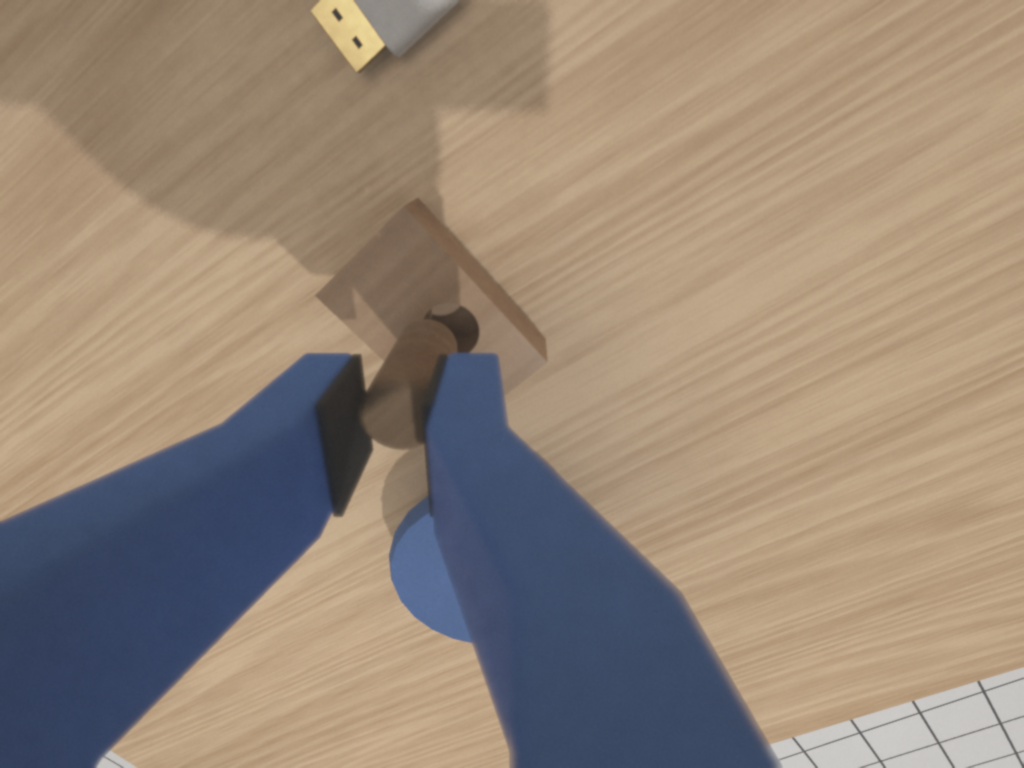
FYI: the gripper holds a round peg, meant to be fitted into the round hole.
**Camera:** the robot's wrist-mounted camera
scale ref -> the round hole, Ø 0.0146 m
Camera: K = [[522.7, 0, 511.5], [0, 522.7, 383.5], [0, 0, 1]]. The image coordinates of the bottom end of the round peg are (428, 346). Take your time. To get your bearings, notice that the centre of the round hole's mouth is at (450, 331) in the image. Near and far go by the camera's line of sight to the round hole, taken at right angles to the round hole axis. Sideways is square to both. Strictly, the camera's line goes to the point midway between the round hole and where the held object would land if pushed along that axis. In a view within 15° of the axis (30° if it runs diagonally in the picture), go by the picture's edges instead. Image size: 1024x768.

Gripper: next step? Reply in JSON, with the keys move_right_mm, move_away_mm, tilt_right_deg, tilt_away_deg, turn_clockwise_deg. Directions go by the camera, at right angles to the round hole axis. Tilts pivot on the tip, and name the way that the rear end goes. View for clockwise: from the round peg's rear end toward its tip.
{"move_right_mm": 3.5, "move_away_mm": -4.0, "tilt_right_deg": -1, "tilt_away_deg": 2, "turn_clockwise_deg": 0}

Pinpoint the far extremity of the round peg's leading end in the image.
(419, 367)

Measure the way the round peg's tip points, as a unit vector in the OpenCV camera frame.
[0.00, -0.41, 0.91]

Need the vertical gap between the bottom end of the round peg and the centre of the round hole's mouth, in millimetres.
5

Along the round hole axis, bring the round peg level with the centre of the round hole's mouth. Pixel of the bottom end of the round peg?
(431, 339)

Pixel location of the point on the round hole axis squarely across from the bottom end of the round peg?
(447, 338)
